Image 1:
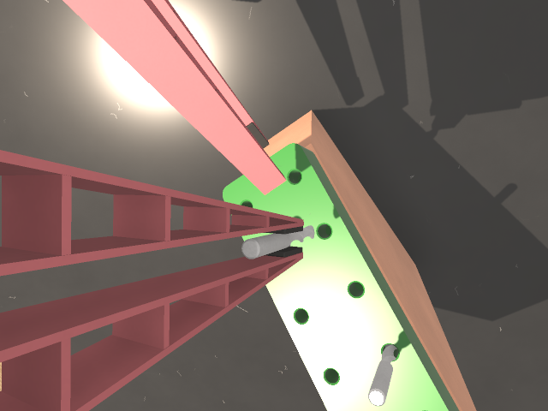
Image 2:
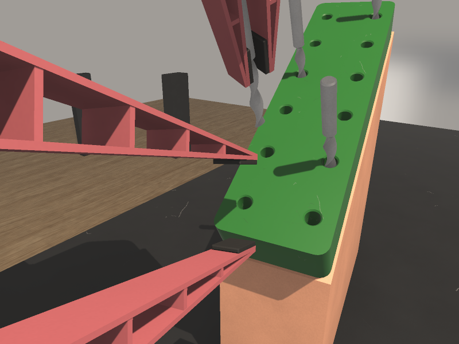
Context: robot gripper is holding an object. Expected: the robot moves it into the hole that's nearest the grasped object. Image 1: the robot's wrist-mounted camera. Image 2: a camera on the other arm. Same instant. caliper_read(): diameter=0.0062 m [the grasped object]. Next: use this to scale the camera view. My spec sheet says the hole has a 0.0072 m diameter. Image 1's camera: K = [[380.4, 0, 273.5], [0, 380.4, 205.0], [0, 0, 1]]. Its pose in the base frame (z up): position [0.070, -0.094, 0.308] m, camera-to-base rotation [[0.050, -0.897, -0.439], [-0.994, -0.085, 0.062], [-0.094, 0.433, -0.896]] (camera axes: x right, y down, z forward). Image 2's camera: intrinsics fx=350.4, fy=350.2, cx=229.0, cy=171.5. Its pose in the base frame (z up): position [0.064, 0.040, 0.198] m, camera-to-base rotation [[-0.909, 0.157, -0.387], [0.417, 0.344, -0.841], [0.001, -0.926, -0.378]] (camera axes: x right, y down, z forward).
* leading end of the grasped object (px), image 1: (311, 232)
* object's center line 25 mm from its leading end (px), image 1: (293, 237)
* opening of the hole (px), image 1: (324, 231)
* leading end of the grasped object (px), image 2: (260, 123)
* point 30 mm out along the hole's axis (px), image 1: (306, 234)
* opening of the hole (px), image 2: (266, 151)

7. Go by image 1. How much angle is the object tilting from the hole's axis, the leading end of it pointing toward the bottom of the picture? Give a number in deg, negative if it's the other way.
-2.0

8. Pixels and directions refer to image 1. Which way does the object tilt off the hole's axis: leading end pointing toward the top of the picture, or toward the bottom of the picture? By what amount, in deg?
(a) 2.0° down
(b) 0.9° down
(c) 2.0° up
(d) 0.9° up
c
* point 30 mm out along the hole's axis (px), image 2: (256, 107)
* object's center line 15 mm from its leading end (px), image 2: (255, 98)
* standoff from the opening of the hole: 20.7 mm
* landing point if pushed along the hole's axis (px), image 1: (323, 230)
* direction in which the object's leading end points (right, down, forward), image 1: [0.38, -0.02, 0.92]
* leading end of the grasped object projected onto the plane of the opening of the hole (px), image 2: (266, 152)
